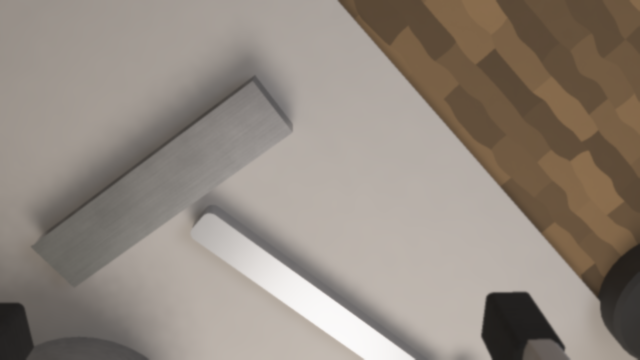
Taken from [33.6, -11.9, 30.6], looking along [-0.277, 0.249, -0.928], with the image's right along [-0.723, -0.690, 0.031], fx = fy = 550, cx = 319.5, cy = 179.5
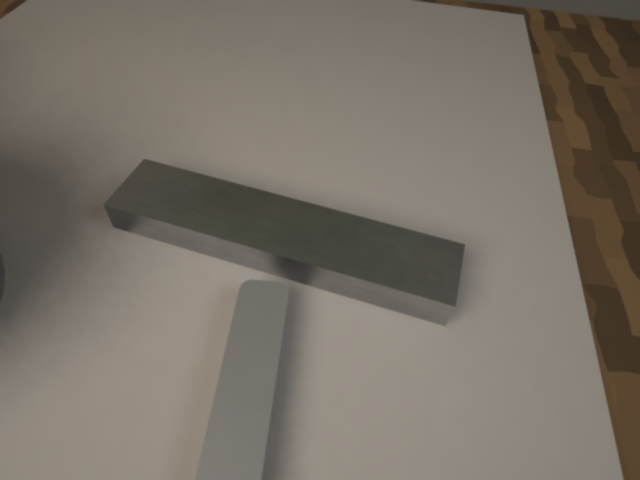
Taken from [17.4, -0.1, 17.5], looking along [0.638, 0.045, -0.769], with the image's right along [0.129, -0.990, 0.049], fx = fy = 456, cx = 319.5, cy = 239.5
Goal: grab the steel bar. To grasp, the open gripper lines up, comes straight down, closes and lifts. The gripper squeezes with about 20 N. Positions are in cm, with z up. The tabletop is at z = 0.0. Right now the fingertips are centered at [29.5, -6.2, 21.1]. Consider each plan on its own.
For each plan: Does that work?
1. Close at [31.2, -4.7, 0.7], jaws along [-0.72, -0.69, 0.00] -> No
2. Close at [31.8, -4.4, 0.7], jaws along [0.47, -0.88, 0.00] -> No
